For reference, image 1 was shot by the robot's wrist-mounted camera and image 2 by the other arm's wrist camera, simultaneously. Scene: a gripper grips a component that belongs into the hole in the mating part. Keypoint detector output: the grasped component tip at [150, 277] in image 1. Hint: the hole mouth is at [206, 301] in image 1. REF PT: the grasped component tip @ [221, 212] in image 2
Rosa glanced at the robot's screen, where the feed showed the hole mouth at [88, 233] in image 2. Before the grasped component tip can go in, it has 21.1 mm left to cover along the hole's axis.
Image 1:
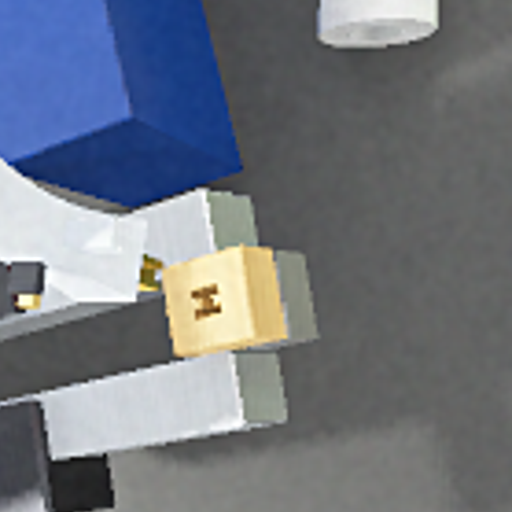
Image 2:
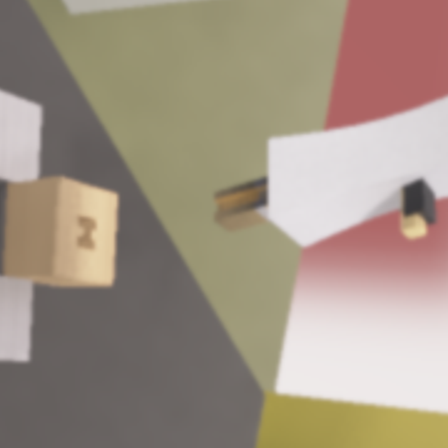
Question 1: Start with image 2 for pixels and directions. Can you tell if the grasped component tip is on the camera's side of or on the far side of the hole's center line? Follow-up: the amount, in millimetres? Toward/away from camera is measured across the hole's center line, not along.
far side, 3.8 mm
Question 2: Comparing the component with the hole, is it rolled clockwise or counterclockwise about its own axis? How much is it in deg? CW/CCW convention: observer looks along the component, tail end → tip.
Hard to tell from this view: somewhere between 31.0° clockwise and 3.0° counterclockwise. I'd look again from closer, or from another side.
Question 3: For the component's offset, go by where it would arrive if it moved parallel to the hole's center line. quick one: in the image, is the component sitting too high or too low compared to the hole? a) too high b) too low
a
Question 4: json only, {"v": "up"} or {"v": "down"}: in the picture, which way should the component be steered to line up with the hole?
{"v": "down"}
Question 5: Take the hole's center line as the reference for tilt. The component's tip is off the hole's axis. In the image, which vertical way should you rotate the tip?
Up
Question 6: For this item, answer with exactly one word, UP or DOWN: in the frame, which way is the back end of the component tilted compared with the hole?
UP
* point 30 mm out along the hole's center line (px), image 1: [98, 295]
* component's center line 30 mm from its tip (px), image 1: [17, 225]
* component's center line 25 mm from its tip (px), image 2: [404, 160]
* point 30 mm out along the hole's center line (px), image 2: [268, 220]
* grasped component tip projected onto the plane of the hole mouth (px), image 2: [102, 222]
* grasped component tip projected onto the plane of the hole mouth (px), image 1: [222, 283]
